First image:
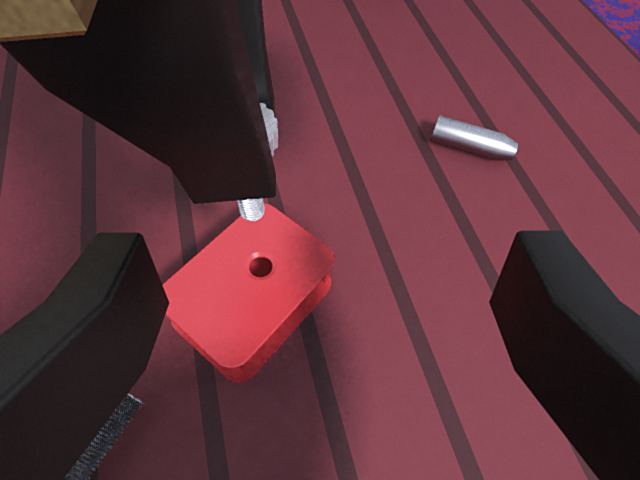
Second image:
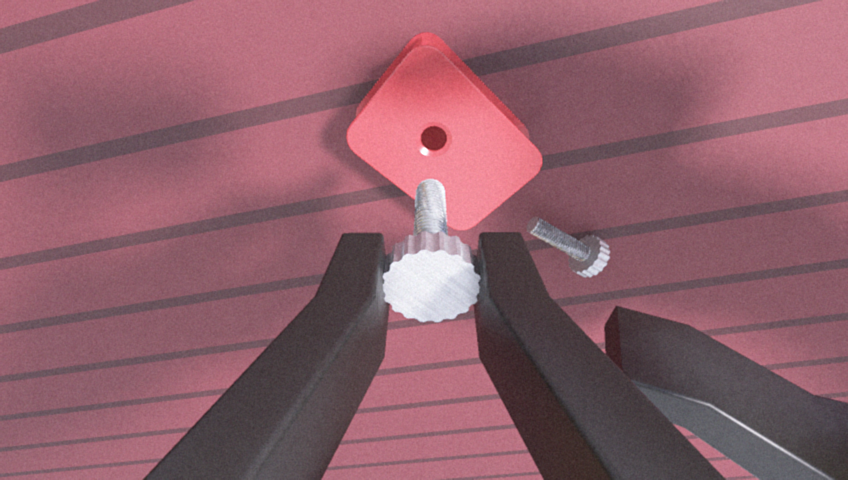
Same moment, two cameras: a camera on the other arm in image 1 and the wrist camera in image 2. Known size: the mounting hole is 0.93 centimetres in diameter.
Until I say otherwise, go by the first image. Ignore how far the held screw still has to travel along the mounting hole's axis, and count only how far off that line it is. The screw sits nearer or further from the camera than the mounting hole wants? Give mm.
Further, 1.3 mm.

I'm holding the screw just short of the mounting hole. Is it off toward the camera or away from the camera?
It's off away from the camera.

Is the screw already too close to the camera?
No
